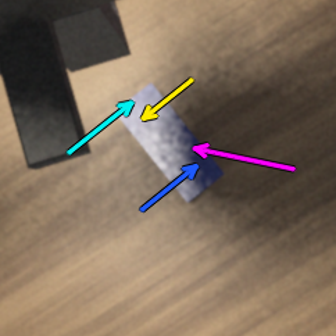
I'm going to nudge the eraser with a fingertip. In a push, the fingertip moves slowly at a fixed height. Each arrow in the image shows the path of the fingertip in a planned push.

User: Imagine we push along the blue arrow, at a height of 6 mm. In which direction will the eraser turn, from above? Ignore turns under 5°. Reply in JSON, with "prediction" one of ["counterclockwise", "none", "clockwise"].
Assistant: {"prediction": "counterclockwise"}

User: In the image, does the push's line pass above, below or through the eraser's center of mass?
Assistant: Below it

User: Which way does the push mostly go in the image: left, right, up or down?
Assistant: right

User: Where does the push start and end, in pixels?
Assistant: From (142, 209) to (195, 166)
